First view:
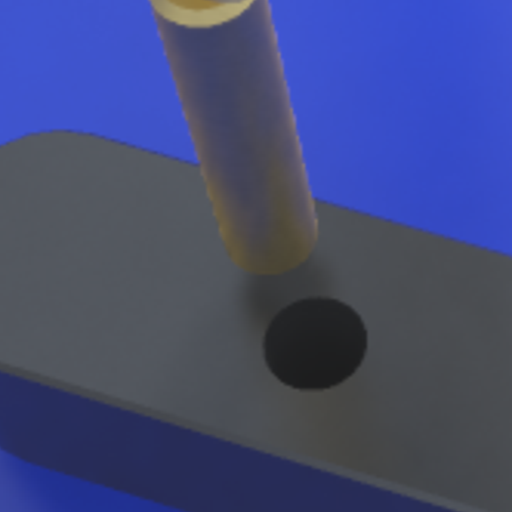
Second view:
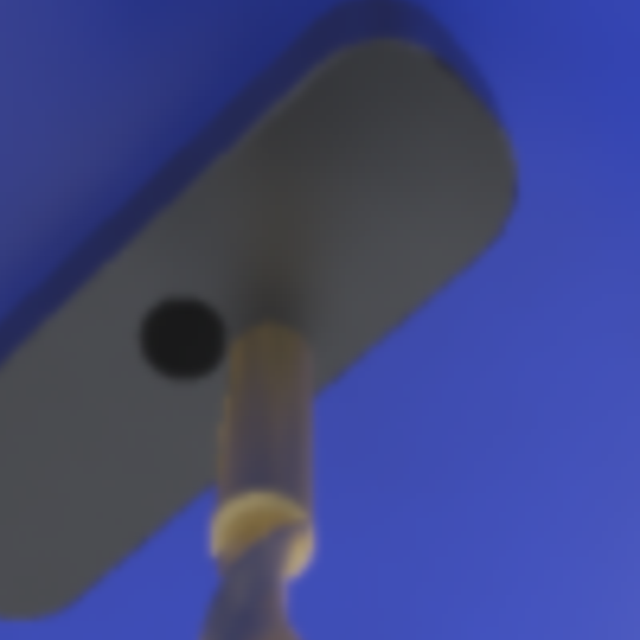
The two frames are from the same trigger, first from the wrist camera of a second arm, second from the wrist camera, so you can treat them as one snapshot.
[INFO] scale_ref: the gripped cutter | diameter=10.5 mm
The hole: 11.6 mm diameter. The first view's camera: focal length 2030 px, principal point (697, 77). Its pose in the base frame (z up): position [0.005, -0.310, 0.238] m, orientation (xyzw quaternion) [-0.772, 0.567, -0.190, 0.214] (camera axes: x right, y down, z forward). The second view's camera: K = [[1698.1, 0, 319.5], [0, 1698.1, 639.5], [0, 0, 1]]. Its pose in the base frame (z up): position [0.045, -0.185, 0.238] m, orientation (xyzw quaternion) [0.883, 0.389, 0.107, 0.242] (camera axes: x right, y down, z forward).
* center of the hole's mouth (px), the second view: (183, 339)
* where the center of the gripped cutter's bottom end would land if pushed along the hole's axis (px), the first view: (278, 261)
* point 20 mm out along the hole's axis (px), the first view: (294, 258)
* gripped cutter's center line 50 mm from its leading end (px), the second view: (261, 542)
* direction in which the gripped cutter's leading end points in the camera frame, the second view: [0.00, -0.51, 0.86]
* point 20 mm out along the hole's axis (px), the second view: (172, 399)
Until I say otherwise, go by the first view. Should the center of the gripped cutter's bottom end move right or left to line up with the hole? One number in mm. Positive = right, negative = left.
2
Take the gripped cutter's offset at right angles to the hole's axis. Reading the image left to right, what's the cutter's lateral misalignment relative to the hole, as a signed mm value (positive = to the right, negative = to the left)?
-2 mm
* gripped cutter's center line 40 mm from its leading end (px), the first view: (219, 36)
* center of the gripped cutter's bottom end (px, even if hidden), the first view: (272, 237)
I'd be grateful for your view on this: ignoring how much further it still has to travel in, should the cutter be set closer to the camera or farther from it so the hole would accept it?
closer
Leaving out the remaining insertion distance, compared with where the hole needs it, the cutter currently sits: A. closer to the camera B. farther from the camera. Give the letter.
B
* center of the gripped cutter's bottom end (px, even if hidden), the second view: (271, 360)
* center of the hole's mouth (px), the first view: (315, 343)
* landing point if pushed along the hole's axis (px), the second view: (272, 344)
